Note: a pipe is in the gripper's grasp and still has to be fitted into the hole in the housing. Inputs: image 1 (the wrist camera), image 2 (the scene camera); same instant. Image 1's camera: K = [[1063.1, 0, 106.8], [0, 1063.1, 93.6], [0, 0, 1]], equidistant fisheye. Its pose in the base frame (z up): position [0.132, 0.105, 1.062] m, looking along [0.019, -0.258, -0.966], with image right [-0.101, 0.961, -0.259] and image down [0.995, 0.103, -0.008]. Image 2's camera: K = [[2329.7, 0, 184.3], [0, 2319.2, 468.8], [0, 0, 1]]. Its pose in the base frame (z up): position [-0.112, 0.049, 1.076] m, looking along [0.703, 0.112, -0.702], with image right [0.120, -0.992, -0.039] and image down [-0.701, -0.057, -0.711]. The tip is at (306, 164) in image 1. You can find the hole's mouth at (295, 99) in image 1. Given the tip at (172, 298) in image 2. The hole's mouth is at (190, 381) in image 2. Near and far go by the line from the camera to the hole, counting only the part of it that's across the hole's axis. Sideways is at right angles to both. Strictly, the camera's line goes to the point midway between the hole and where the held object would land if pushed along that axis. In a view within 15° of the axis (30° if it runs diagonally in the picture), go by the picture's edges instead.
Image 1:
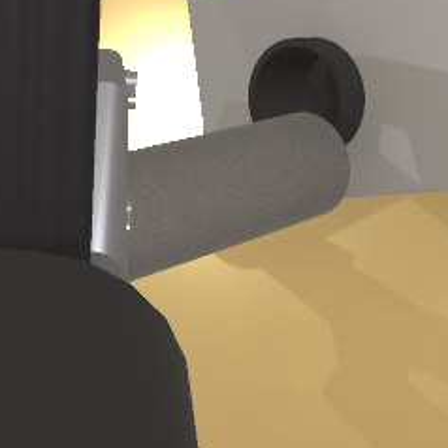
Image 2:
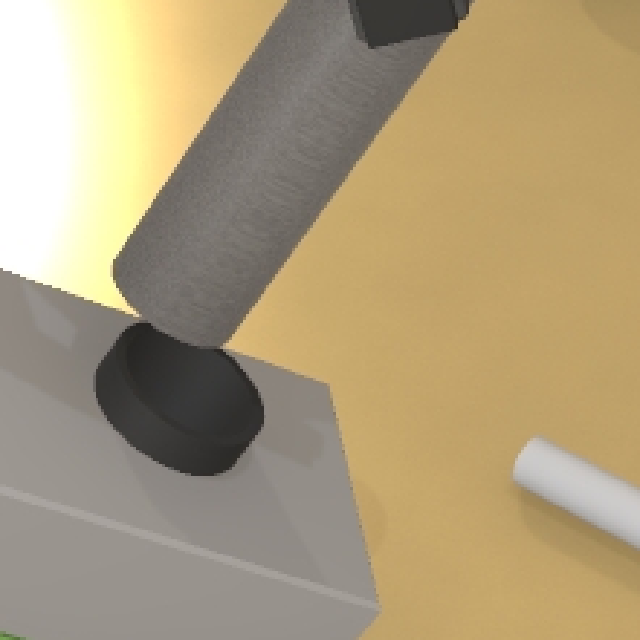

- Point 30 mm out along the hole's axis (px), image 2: (298, 233)
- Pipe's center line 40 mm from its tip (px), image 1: (164, 205)

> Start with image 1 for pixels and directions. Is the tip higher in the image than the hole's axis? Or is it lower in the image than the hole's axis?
Lower

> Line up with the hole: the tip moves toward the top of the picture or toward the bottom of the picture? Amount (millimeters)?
Up, 13 mm
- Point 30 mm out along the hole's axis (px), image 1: (196, 109)
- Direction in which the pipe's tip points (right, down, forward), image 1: [0.74, -0.13, 0.66]

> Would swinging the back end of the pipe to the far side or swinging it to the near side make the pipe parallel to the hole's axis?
Near side
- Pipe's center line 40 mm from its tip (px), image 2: (319, 88)

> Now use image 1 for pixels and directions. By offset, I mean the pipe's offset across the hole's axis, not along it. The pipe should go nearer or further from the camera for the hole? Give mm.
Further, 3 mm.
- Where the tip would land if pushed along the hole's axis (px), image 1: (317, 162)
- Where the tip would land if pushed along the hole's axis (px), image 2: (160, 316)

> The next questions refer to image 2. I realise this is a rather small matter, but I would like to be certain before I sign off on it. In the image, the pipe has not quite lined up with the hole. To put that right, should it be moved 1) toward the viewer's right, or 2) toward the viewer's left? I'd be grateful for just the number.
1

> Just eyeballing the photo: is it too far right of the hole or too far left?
It's too far left.
